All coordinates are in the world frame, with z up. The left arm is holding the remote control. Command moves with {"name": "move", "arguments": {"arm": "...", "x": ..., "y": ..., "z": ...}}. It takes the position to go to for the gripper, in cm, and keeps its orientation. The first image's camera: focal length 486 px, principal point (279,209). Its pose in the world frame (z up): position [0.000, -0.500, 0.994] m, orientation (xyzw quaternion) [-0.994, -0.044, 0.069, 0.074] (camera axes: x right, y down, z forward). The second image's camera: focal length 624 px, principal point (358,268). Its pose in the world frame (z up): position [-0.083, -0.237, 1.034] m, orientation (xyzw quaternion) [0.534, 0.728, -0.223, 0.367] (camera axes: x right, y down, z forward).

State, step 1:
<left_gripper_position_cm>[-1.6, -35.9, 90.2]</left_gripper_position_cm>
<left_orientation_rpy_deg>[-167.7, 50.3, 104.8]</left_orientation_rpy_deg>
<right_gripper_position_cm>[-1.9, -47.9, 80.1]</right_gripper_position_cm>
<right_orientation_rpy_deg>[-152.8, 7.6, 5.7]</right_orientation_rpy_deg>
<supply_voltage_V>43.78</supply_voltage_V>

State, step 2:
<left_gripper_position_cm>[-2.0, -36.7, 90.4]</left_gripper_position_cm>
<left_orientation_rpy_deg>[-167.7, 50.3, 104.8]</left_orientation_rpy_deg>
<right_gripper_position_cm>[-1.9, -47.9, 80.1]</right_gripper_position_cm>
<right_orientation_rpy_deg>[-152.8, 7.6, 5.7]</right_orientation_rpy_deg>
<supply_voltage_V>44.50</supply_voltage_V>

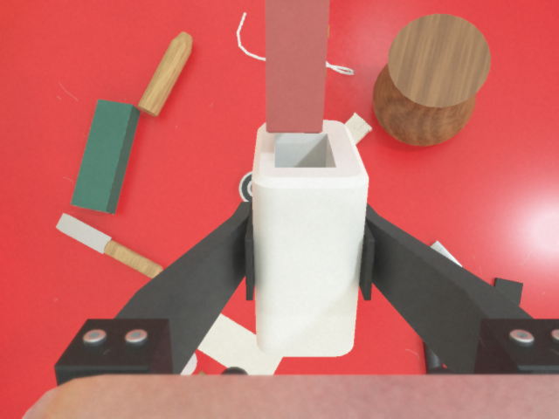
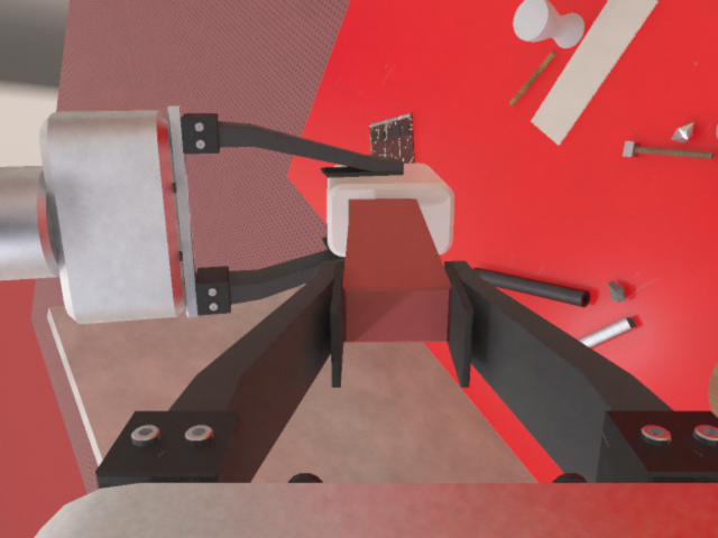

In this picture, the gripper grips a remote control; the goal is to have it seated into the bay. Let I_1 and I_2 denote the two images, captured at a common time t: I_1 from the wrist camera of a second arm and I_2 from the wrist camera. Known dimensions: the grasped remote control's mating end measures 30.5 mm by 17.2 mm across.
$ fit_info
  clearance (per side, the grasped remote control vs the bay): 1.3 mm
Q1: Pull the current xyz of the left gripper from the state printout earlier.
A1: [-2.0, -36.7, 90.4]
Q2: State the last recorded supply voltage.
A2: 44.50 V
